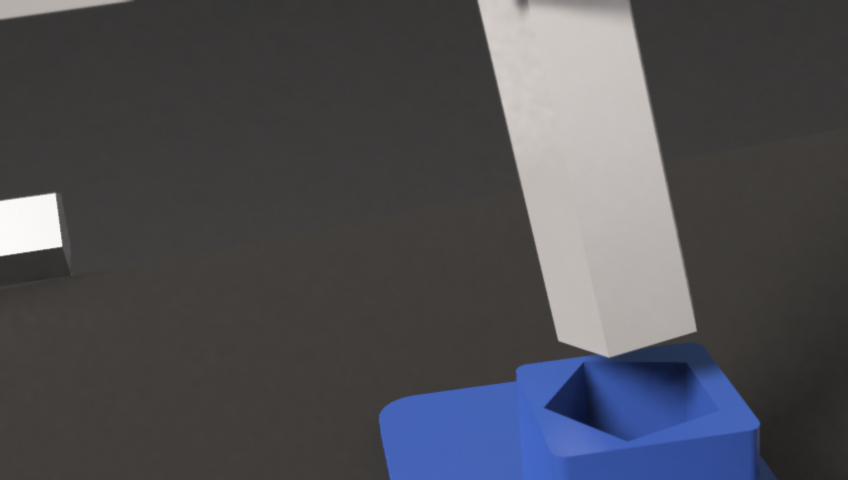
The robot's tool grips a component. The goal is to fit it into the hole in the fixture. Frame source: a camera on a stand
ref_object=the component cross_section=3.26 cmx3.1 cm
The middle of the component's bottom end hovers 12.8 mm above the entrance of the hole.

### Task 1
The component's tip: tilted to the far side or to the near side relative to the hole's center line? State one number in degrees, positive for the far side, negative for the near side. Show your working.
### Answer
If it were straight, the component would be seen about 64° from end-on
It's seen about 70° from end-on
Its rear end leans 70 - 64 = 6° to the far side, so its tip points to the near side
Answer: -6
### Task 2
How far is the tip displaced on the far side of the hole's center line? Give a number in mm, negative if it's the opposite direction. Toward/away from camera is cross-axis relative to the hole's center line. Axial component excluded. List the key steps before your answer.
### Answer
Tip at [633, 327], hole at [631, 395]
Gap along the axis ≈ 12.8 mm
Pushed straight in, it lands at [634, 377]
Its miss has a component of 17.7 px to the far side
Scale that way ≈ 2.11 px/mm
Offset = 17.7 / 2.11 = 8.4 mm
Answer: 8.4
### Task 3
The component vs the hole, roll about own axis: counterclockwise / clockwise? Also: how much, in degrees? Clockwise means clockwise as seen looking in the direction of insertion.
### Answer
15 deg clockwise
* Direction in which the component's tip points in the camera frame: [0.24, 0.94, 0.24]
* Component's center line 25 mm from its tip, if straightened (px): [629, 224]
